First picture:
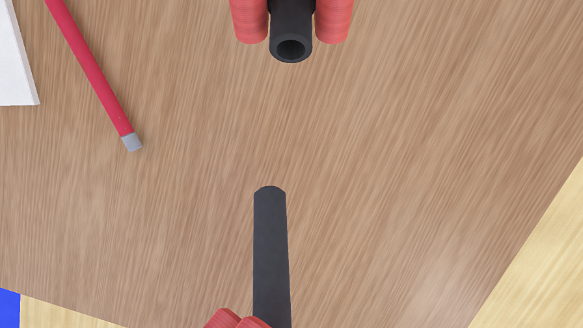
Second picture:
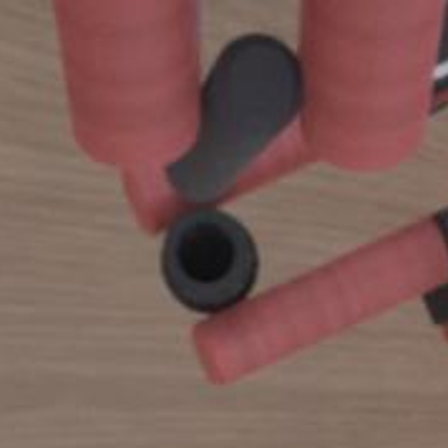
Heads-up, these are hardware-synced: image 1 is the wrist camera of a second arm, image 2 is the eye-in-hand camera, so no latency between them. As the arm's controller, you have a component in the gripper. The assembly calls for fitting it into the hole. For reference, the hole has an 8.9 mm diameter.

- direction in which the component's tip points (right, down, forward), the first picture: [-0.05, -0.87, 0.49]
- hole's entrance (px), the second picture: (205, 252)
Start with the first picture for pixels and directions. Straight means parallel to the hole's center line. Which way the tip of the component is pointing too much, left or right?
It points too much to the left.
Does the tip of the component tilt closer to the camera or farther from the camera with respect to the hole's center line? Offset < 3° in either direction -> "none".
farther
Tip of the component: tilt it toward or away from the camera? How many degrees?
Toward, 9°
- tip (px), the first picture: (269, 190)
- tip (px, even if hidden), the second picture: (197, 166)
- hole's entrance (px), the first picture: (290, 50)
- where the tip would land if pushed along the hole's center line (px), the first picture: (274, 43)
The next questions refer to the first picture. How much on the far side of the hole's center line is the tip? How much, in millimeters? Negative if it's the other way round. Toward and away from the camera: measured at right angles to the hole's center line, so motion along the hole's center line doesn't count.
-2.6
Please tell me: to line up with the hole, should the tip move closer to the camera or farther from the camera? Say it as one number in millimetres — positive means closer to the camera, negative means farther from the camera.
-2.6
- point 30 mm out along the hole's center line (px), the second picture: (197, 231)
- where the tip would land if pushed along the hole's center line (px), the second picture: (209, 214)
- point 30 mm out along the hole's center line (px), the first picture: (289, 140)
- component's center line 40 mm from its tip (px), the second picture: (256, 88)
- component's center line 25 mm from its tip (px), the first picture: (271, 299)
